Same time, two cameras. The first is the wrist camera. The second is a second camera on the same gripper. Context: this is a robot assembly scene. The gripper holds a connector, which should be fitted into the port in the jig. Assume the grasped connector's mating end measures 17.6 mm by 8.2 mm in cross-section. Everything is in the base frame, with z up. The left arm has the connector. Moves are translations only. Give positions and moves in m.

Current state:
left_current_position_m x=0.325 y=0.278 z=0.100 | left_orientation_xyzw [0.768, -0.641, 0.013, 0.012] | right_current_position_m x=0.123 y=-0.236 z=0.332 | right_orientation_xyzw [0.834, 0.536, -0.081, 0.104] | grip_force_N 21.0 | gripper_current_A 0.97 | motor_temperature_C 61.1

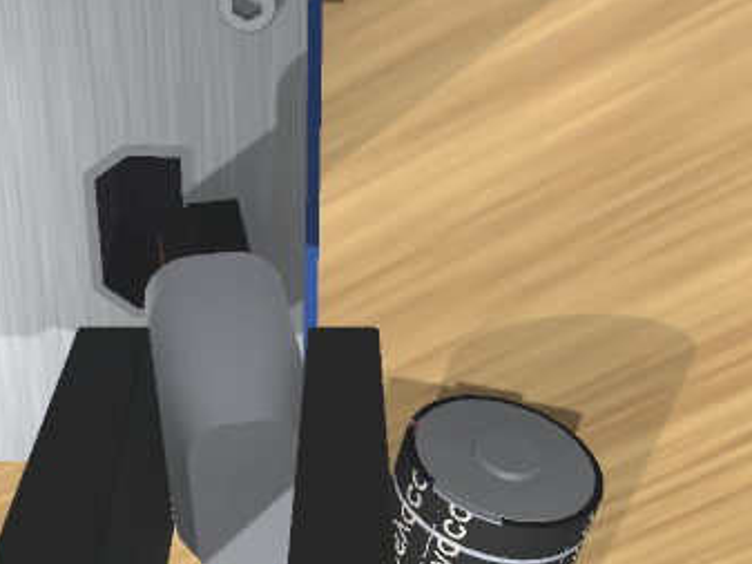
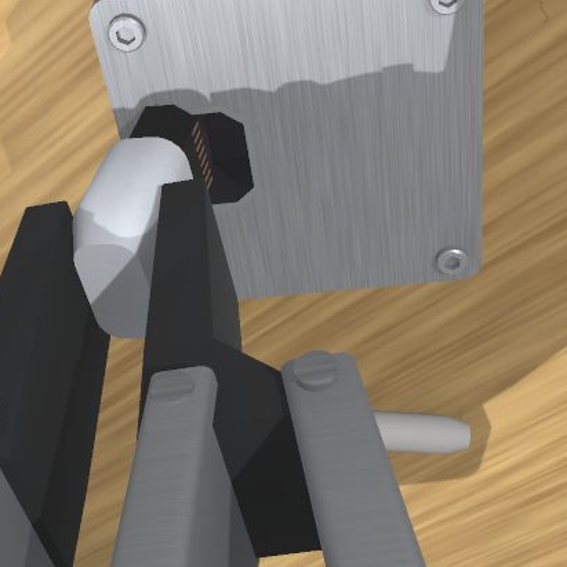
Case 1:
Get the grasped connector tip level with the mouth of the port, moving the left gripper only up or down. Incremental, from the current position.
x=0.000 y=0.000 z=-0.002
